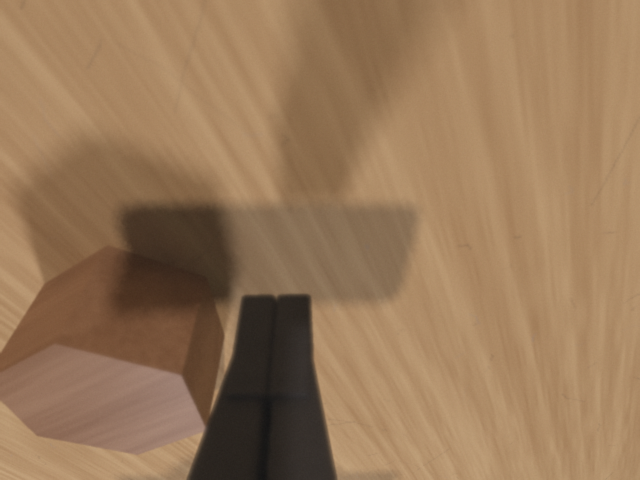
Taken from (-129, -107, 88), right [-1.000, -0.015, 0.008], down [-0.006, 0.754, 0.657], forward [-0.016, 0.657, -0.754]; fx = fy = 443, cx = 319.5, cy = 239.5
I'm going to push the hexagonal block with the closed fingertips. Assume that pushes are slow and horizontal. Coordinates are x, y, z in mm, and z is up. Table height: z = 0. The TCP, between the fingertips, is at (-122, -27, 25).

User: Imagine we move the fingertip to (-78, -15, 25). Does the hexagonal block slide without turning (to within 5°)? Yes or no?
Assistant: No
